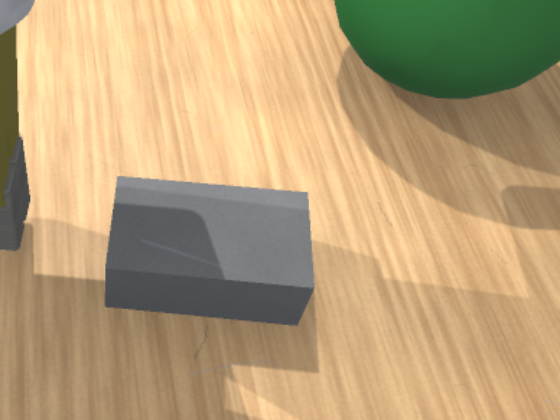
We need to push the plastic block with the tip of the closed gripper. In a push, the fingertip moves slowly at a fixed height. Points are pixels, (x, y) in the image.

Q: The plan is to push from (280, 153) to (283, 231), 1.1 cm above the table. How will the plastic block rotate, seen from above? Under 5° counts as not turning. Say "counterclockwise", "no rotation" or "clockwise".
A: clockwise

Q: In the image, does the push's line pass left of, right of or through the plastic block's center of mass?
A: Right of it

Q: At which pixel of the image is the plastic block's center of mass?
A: (206, 249)

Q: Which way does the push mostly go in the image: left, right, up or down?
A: down
